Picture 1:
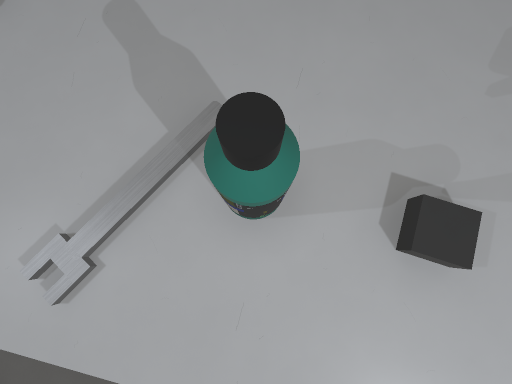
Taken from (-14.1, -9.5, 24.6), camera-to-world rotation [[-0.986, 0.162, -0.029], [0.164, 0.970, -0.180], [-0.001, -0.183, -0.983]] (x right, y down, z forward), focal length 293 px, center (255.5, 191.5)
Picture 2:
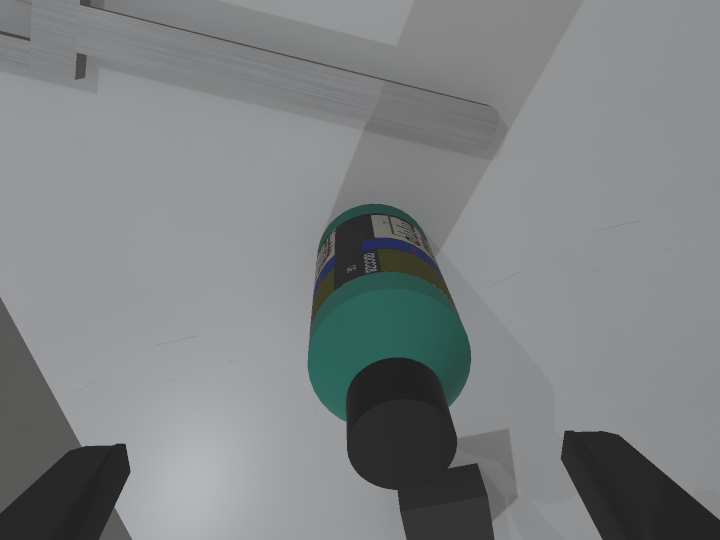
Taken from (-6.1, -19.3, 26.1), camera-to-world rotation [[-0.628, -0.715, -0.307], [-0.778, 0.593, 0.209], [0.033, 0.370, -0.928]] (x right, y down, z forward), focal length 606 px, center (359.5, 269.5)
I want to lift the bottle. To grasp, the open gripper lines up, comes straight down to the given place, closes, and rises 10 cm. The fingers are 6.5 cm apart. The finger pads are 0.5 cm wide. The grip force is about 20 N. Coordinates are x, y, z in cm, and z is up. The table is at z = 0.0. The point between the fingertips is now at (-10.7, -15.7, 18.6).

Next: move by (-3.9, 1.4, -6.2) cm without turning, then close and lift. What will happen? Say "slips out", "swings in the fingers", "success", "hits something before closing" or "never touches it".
success

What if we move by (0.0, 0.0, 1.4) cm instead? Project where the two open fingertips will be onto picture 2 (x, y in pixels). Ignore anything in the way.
(94, 527) and (598, 511)

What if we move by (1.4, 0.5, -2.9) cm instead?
(107, 322) and (450, 314)
